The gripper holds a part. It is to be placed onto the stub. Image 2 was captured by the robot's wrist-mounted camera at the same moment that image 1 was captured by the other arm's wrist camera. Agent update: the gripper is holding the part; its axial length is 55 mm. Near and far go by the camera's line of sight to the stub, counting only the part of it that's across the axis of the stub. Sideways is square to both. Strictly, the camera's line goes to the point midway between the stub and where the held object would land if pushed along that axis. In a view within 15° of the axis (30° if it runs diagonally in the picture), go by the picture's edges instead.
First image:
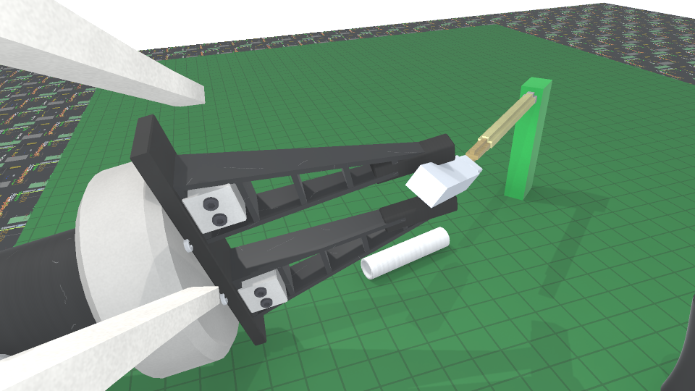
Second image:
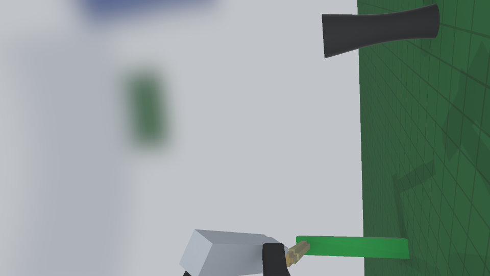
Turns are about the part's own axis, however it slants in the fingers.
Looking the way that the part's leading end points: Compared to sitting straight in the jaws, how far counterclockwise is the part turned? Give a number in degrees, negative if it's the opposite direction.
-29.8
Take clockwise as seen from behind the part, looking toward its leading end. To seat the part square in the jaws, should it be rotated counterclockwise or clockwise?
Counterclockwise
